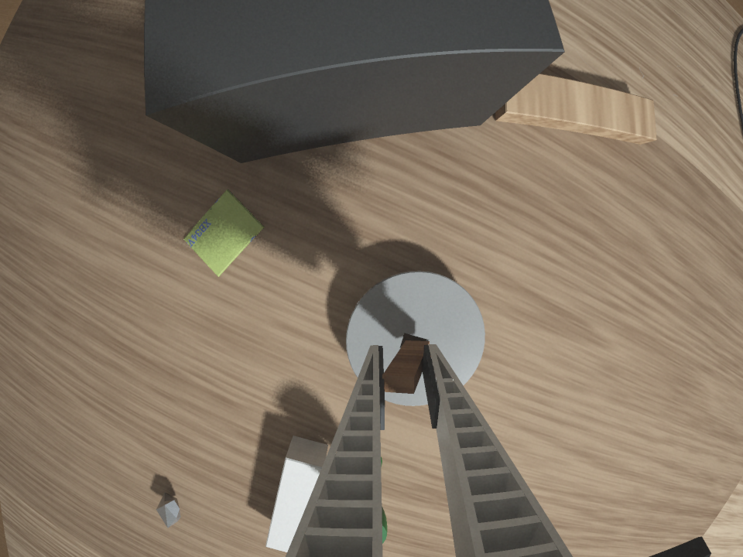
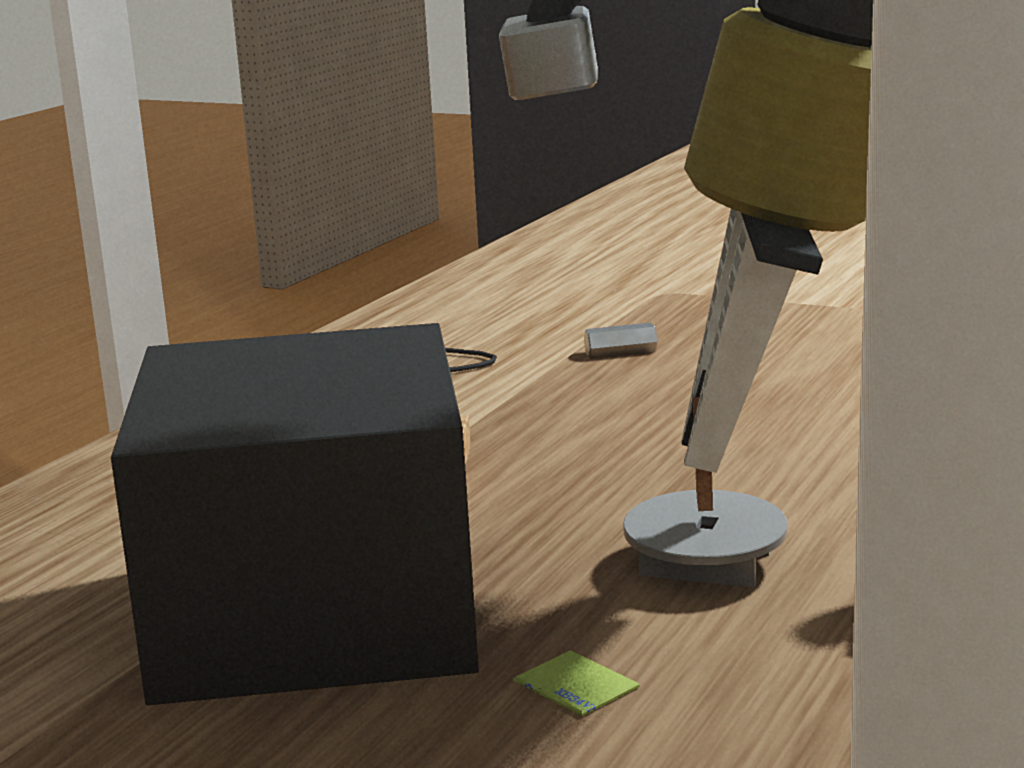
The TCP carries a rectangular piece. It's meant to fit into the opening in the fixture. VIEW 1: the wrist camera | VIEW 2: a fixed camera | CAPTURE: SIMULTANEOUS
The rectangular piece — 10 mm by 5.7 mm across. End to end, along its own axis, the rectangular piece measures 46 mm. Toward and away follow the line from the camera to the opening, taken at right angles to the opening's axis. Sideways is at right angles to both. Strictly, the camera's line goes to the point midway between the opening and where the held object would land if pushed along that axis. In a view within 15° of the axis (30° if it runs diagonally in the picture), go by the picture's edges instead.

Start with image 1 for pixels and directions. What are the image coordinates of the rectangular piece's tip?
[417, 347]

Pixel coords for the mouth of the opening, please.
[414, 343]

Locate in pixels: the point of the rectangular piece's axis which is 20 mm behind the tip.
[410, 361]

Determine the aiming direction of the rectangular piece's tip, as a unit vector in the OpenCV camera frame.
[0.24, -0.09, 0.97]

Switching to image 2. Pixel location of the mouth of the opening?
[706, 522]

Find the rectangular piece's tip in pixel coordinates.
[704, 502]

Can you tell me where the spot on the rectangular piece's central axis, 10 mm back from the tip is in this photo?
[704, 482]

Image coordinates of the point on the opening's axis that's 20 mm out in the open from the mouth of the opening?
[706, 474]

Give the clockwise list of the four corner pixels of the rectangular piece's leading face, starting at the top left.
[696, 495], [711, 494], [713, 510], [698, 511]

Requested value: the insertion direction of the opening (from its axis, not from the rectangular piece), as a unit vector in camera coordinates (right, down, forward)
[0.05, 0.94, 0.33]

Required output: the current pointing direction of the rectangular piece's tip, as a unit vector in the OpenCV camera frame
[0.09, 0.83, 0.55]

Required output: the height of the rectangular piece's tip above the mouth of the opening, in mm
8

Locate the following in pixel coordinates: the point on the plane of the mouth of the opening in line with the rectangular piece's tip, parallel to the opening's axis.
[705, 522]

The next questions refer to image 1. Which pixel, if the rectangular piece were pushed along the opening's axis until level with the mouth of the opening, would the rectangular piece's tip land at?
[415, 342]

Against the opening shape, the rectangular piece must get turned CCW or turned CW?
CW

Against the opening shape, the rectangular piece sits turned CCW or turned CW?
CCW

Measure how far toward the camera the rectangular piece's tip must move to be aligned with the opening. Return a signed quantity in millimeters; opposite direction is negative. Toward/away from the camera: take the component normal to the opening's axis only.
0

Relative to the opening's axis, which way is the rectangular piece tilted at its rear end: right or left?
Left

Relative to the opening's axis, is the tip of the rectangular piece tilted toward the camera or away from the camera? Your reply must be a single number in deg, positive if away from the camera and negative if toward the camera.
7

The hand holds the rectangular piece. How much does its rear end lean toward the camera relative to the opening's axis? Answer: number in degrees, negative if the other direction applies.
7
